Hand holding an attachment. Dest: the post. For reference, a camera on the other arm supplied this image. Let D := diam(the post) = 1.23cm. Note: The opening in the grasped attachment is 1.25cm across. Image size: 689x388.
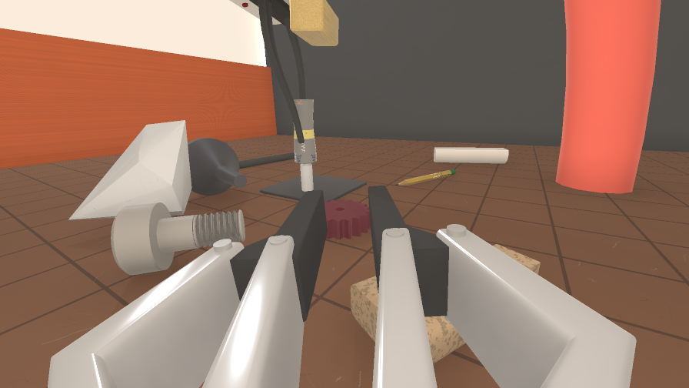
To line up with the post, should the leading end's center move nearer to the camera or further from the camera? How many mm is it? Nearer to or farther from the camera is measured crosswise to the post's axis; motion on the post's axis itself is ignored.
Unclear from this view: somewhere between 7 mm nearer and 16 mm further. I'd look again from closer, or from another side.
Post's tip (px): (306,163)
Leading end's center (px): (305,161)
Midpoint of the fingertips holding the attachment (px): (305,141)
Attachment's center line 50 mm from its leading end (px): (302,110)
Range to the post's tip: 28.4 cm
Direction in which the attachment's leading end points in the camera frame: [0.02, 0.95, 0.30]
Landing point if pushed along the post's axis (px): (306,163)
